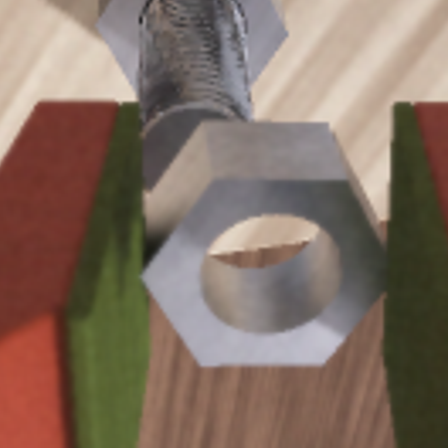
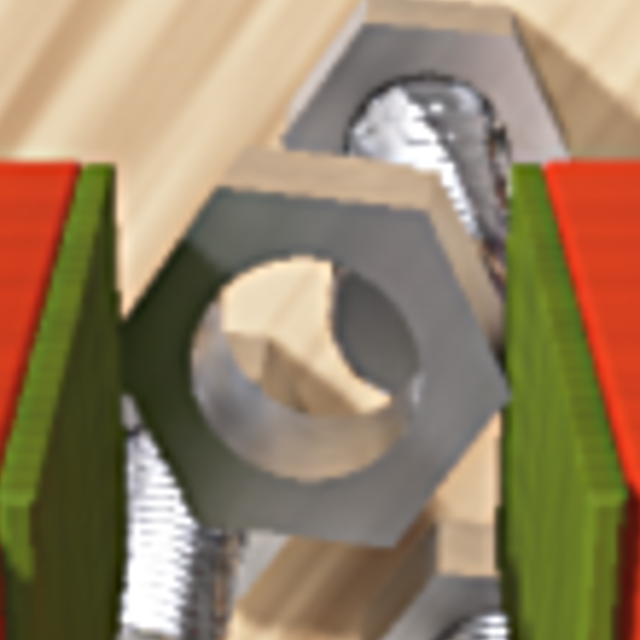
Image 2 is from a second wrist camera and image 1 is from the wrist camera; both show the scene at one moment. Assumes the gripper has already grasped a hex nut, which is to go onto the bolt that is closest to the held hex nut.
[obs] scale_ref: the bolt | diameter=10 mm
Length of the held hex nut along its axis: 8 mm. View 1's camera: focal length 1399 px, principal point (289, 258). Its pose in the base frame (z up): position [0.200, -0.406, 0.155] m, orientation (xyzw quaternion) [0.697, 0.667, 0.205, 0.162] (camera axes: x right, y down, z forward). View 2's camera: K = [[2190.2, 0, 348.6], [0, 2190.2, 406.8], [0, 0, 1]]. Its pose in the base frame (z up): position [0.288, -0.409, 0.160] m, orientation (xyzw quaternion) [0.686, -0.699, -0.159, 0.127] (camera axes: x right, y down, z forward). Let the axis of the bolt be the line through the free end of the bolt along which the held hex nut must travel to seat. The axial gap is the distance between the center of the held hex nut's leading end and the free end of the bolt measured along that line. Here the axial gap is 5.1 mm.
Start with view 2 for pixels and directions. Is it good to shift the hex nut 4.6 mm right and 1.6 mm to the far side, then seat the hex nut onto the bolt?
No. Tilt the hex nut's tail end 4° right and 4° to the far side, pivoting on its leading end. Then make that move, and slide it straight on.
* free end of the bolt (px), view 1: (196, 161)
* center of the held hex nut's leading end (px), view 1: (257, 212)
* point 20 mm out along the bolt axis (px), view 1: (199, 294)
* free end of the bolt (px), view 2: (422, 317)
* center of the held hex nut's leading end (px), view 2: (328, 316)
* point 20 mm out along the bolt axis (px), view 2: (417, 487)
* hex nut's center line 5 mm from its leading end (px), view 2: (315, 347)
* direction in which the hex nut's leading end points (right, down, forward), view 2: [0.11, -0.33, 0.94]
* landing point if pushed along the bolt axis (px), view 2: (333, 280)
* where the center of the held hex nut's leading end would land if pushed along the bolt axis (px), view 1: (253, 181)

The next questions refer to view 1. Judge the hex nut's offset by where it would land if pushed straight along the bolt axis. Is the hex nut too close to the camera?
No.

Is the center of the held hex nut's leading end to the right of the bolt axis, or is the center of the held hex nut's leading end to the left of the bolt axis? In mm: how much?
4.4 mm right

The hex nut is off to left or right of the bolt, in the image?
Right
